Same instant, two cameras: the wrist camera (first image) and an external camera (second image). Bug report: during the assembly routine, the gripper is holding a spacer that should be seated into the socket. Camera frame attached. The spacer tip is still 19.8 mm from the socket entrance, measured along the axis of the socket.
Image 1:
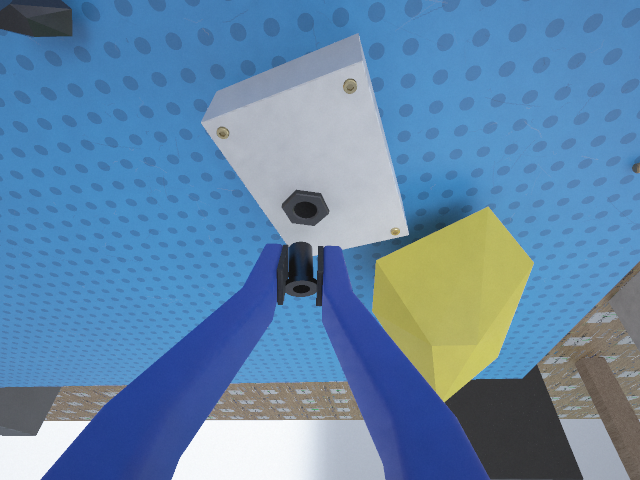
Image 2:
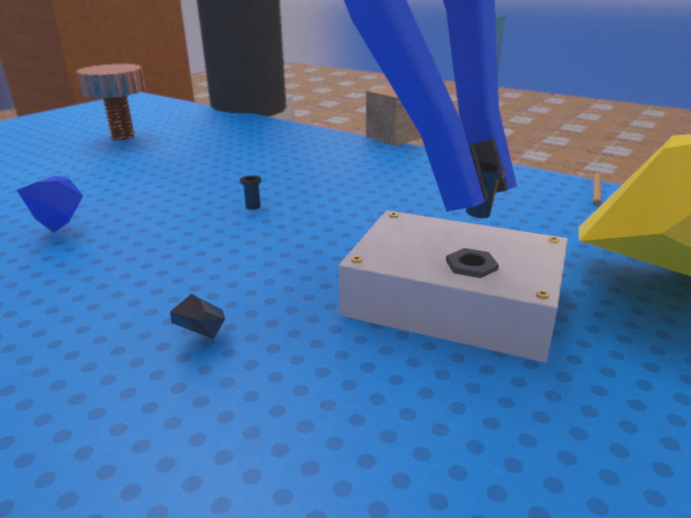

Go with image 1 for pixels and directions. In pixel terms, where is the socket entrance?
(305, 211)
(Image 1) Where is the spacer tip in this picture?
(300, 248)
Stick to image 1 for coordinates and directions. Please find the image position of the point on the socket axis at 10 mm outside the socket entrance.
(304, 228)
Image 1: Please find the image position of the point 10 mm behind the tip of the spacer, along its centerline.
(301, 270)
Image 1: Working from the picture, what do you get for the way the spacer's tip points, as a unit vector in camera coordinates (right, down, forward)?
[-0.05, -0.80, 0.59]
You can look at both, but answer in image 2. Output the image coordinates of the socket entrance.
(472, 259)
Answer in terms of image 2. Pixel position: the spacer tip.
(477, 213)
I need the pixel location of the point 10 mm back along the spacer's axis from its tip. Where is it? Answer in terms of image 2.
(483, 187)
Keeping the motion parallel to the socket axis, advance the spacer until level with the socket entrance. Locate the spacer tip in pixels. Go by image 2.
(472, 260)
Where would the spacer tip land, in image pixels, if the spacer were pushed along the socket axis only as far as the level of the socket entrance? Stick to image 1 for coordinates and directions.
(303, 212)
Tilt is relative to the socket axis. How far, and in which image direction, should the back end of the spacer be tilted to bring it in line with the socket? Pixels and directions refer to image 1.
5° to the left
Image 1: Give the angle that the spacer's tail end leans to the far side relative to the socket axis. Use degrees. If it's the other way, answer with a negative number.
4
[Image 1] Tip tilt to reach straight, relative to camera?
4° away from the camera.
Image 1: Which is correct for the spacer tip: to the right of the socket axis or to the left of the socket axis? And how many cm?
0.08 cm left
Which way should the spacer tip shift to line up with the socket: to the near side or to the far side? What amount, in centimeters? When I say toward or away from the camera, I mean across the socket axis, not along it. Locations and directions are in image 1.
0.08 cm to the near side
